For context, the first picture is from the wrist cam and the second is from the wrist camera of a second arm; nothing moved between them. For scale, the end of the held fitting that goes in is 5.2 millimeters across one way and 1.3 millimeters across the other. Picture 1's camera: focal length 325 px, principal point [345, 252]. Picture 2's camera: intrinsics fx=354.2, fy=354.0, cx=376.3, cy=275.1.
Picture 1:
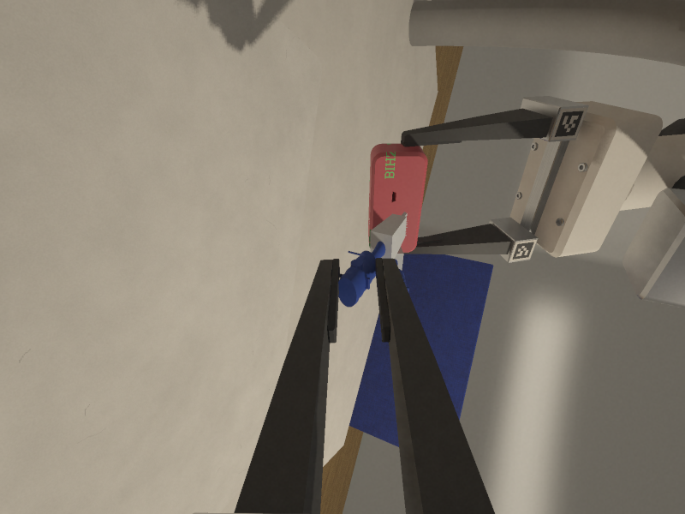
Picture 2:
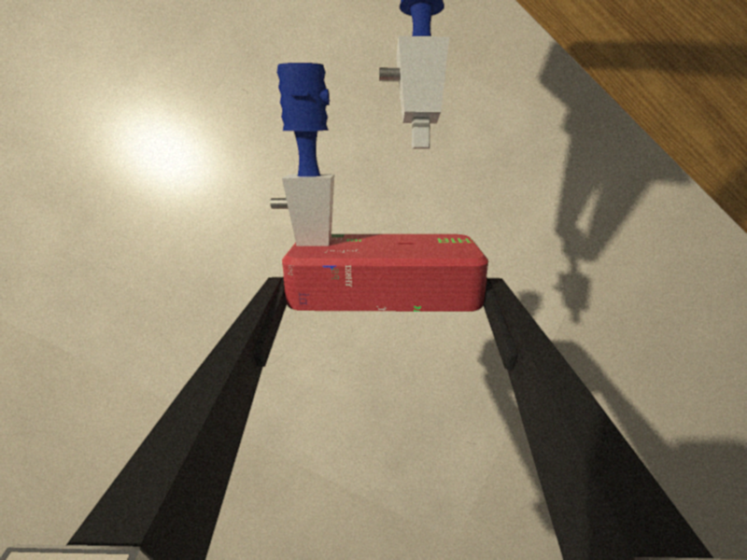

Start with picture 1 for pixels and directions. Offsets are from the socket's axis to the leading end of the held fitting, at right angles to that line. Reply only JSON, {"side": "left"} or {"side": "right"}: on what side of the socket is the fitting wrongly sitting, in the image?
{"side": "right"}
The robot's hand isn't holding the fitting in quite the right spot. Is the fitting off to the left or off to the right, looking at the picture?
It's off to the right.
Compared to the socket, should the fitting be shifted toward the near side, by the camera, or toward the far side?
Toward the far side, 3 mm.
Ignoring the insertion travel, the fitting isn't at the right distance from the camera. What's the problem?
It's too close to the camera.
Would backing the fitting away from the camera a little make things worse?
No
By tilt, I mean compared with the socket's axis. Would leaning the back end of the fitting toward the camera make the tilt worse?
Yes
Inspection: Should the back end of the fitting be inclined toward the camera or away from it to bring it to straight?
The back end should be inclined 9° away from the camera.
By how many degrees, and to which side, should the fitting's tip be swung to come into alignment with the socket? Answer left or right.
25 degrees, left
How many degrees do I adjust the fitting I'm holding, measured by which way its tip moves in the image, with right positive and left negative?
-25°
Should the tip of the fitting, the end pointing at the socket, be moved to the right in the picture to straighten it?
No
